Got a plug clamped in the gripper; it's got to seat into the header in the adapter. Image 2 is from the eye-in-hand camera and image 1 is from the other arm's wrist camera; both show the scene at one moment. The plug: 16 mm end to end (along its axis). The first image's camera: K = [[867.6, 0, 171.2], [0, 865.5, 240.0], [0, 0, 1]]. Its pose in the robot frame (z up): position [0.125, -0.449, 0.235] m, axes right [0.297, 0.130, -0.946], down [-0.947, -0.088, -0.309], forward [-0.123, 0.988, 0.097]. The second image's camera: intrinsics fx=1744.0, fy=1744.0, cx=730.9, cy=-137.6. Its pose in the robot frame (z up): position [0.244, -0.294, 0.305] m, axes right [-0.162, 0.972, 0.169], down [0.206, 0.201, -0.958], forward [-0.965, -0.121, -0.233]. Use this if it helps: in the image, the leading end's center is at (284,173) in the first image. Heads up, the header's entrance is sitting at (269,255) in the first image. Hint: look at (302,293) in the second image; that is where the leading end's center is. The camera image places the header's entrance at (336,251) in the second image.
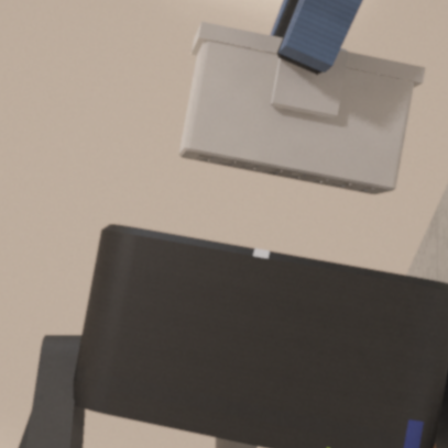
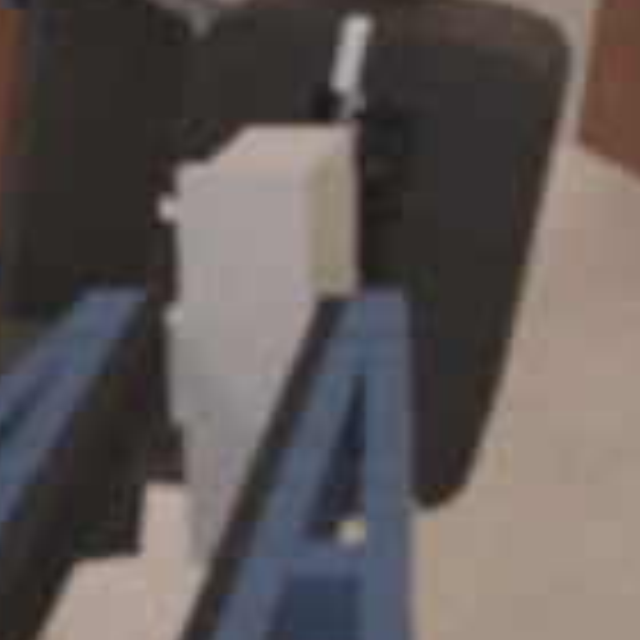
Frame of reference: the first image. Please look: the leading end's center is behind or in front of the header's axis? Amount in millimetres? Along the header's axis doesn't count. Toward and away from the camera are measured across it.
in front, 0.3 mm
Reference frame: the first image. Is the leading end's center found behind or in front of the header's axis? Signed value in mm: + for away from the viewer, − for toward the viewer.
-0.3
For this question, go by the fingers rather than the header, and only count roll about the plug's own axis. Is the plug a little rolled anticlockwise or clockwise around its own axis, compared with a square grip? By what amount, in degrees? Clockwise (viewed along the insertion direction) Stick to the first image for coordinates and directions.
0°
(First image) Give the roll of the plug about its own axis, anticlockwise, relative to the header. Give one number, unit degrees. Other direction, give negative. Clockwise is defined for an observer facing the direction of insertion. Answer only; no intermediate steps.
13
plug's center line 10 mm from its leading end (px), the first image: (298,97)
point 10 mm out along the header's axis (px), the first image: (283,178)
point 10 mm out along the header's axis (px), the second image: (308,291)
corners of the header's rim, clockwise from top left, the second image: (315,83), (422,107), (356,415), (251,392)
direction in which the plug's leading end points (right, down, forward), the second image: [0.00, -0.10, 1.00]
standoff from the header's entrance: 10.6 mm
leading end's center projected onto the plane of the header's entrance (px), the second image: (333,250)
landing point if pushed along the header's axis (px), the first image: (269,255)
